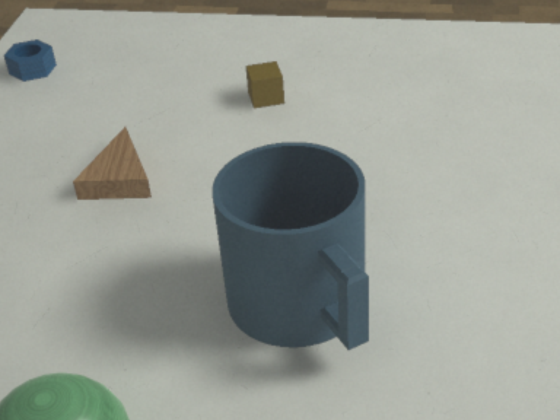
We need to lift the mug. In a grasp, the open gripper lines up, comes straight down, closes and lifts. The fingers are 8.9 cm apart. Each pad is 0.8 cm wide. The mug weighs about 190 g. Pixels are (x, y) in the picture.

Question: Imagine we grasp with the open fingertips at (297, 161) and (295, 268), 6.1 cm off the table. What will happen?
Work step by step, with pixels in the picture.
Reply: Way in: clear.
The fingers overlap it by 1.8 cm from their tips.
Width at the pads: 7.6 cm
Once gripped, the pads press on it head-on.
Weight: about 190 g
Center of mass: (298, 259), 0.6 cm horizontally from the middle of where it's gripped
The pads can hold that.
Answer: It's held firmly, and lifts cleanly.
